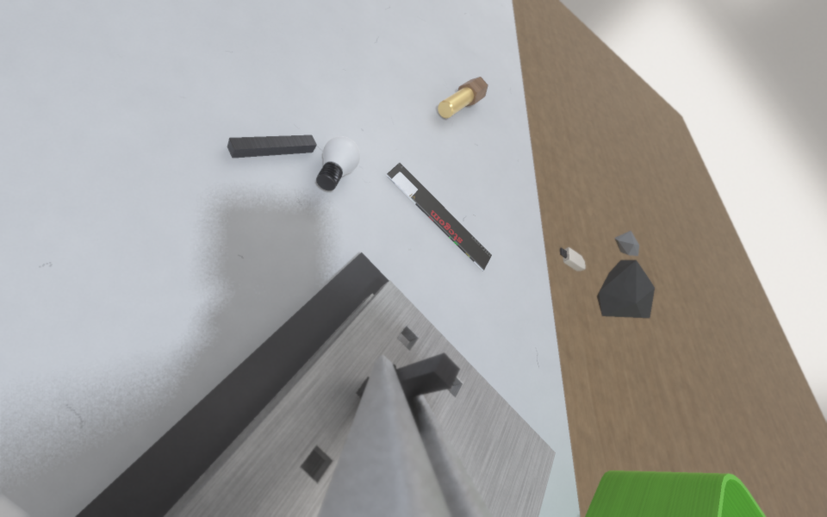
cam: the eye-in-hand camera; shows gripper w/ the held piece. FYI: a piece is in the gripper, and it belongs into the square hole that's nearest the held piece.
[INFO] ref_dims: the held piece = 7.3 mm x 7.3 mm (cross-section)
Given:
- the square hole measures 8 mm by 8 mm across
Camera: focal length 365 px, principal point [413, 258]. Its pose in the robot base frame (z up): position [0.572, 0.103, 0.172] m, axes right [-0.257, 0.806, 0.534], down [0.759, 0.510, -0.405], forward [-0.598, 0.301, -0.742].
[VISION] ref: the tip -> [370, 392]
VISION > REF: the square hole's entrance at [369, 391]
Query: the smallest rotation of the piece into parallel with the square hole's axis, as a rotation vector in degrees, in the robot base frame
[2, 1, 0]

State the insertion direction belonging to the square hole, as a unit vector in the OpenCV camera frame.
[-0.53, 0.40, 0.74]

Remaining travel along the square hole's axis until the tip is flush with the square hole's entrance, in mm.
1.3 mm

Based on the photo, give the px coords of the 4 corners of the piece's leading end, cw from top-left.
[369, 378], [381, 390], [371, 406], [358, 393]

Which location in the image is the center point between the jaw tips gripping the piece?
[399, 376]

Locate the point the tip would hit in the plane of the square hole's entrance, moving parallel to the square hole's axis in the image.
[368, 392]

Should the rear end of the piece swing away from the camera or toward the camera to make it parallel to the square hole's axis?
toward

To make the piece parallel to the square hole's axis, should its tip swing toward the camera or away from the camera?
away

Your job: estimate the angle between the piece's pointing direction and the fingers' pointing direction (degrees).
45 degrees

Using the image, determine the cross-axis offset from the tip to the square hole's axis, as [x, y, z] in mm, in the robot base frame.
[-0.3, 0.1, 0.0]

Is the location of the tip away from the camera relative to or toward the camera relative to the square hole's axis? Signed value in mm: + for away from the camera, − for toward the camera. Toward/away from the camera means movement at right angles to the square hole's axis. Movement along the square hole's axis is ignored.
-0.2
